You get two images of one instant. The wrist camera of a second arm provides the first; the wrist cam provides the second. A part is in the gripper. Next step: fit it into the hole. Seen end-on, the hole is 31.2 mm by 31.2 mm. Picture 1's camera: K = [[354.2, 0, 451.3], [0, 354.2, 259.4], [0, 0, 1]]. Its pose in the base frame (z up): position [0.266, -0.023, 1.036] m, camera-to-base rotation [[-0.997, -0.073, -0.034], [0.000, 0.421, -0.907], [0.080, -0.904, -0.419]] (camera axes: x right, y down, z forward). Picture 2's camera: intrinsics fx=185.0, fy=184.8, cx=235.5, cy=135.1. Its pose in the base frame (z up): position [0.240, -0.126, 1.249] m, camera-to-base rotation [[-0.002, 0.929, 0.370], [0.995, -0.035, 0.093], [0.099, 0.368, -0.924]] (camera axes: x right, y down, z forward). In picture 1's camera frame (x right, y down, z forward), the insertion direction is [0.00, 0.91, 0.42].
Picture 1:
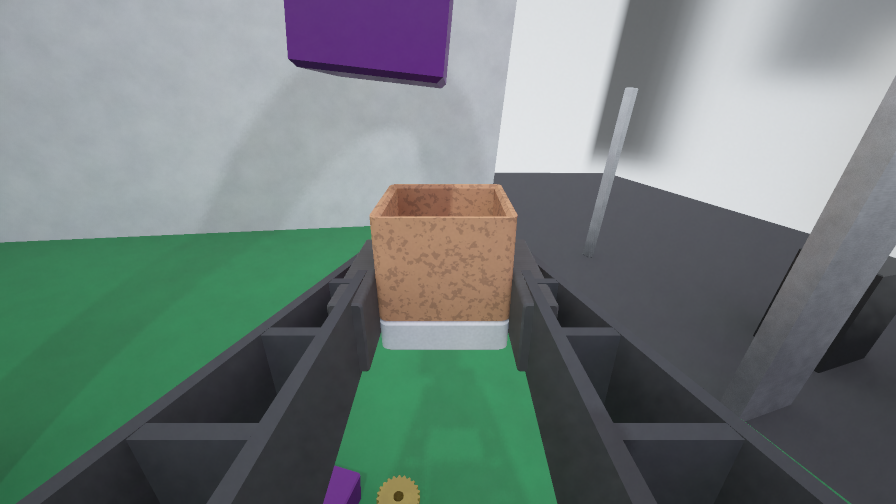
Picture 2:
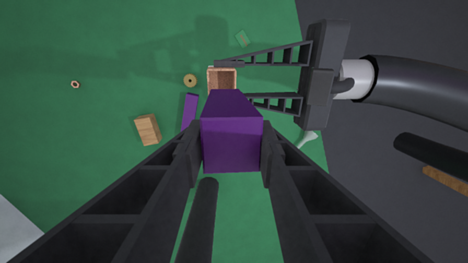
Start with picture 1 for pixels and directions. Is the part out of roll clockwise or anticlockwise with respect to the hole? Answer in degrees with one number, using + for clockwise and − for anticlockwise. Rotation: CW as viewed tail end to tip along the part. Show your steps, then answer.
Across its tip, its midline runs from (320, 72) to (439, 86)
Matched to the hole, that would run from (320, 72) to (439, 86)
So it's rolled about 0°
Answer: 0
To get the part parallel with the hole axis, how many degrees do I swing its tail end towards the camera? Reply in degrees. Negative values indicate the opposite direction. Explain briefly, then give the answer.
If it were straight, the part would be seen about 92° from end-on
It's seen about 92° from end-on
Its tail end leans 92 - 92 = 0°
Answer: 0
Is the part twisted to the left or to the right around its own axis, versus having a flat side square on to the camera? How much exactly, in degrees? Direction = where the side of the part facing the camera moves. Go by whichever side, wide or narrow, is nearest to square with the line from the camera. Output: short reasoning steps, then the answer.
Across its tip, its midline runs from (320, 72) to (439, 86)
Square to the camera, that would run from (318, 71) to (438, 86)
So it's rolled about 11° to the left
Answer: left, 11 degrees
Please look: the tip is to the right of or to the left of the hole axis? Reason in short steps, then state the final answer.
Tip at (380, 79), hole at (444, 198)
Gap along the axis ≈ 29.6 mm
Pushed straight in, it lands at (389, 200)
Its miss has a component of 54.9 px to the left
Scale that way ≈ 3.62 px/mm
Offset = 54.9 / 3.62 = 15.2 mm
Answer: left
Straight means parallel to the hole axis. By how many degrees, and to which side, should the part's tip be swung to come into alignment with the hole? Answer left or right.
6 degrees, right
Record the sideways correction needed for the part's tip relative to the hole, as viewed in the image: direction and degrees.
Right, 6°
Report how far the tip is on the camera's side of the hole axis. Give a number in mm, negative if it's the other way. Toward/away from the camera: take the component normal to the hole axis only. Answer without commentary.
0.9
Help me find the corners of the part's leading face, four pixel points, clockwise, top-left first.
(296, 66), (436, 83), (441, 88), (338, 76)
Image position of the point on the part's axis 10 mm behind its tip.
(381, 30)
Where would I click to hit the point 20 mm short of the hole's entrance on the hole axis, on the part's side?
(443, 121)
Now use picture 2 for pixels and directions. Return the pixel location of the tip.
(225, 102)
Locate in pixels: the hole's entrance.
(221, 84)
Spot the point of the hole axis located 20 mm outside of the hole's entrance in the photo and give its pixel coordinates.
(222, 87)
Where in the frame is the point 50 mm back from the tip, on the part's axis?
(226, 112)
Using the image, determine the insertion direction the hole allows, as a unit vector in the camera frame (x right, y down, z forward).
[-0.10, -0.44, 0.89]
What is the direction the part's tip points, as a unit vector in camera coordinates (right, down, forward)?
[-0.08, -0.35, 0.93]
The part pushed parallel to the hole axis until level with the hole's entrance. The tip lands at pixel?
(224, 96)
